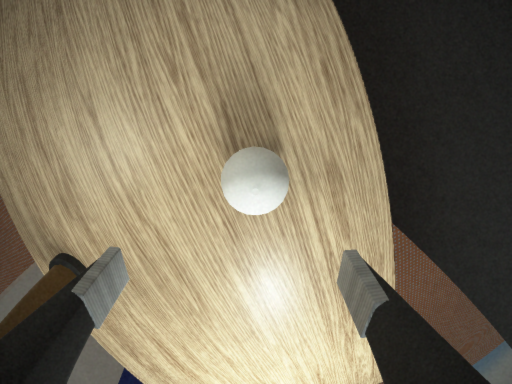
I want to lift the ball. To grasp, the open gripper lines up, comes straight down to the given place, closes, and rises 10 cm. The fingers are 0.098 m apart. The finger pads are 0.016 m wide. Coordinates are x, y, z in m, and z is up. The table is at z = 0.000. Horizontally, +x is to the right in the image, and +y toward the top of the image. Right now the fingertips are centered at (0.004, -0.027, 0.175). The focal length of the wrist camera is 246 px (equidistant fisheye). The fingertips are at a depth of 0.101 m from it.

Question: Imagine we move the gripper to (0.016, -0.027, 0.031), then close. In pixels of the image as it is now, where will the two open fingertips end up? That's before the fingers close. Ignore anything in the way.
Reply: (203, 178) and (303, 179)

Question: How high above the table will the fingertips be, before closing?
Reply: 0.031 m

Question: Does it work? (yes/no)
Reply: yes
